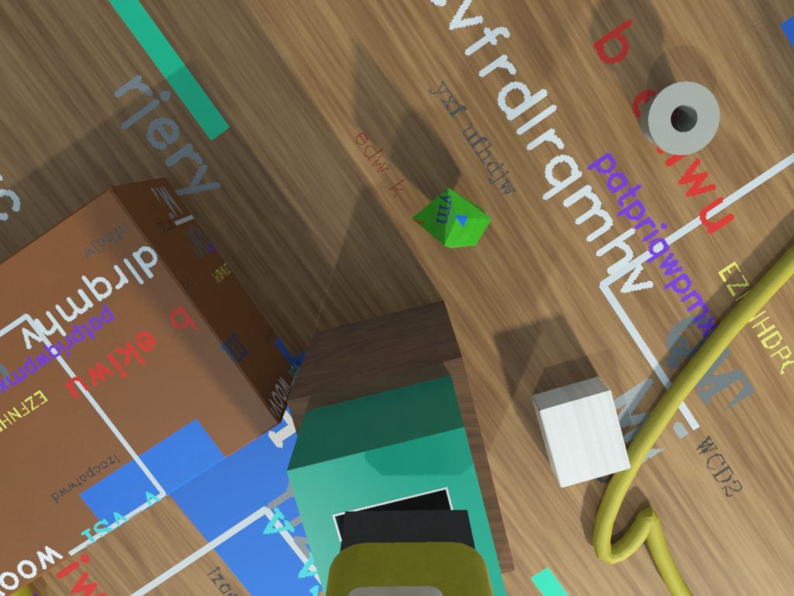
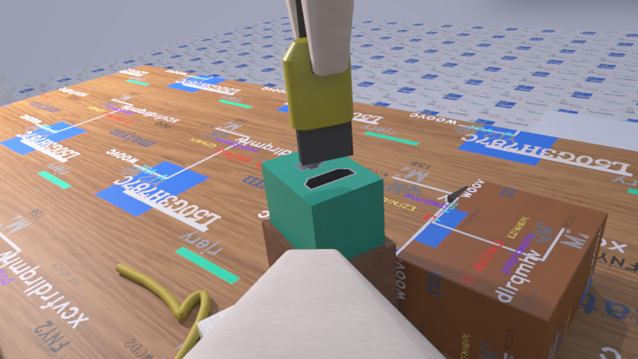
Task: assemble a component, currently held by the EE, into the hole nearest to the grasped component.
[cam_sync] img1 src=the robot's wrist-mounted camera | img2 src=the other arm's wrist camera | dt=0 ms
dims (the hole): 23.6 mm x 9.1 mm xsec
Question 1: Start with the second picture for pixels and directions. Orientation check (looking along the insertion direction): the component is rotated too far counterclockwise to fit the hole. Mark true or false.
False

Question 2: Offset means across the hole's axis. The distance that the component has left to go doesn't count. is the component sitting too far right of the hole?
no

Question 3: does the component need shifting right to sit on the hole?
yes

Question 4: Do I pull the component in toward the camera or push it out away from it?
Push it out away from the camera, 5.5 mm.

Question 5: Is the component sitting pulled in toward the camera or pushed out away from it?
Pulled in toward the camera, 5.5 mm.
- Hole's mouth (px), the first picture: [395, 522]
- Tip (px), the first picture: [406, 530]
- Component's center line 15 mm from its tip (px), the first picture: [408, 574]
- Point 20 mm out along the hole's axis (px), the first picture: [396, 575]
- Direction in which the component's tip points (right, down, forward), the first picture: [-0.01, -0.19, 0.98]
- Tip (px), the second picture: [325, 156]
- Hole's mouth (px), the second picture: [328, 177]
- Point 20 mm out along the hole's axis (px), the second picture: [325, 137]
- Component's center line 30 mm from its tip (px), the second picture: [319, 90]
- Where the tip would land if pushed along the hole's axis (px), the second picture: [327, 183]
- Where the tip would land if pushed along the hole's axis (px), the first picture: [405, 499]
